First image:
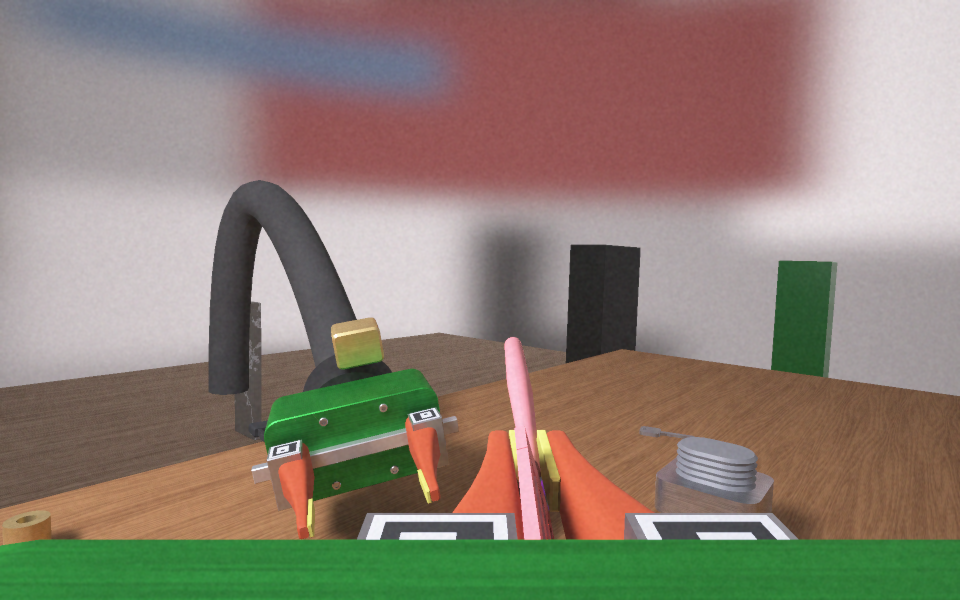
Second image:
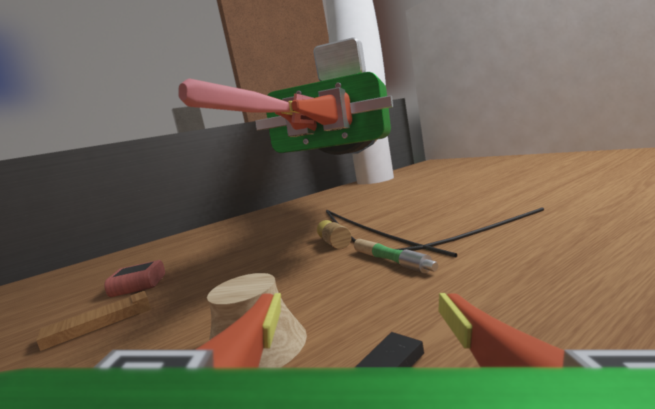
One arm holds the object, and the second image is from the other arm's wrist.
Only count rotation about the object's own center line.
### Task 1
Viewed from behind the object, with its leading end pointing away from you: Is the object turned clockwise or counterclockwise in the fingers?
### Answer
counterclockwise
